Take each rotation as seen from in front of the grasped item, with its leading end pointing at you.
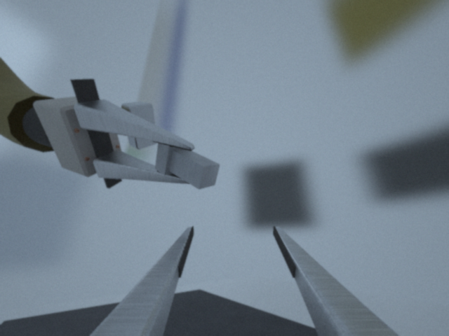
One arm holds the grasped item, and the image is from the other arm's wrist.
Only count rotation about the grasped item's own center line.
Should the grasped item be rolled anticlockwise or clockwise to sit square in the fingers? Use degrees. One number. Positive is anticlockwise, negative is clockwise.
15.4
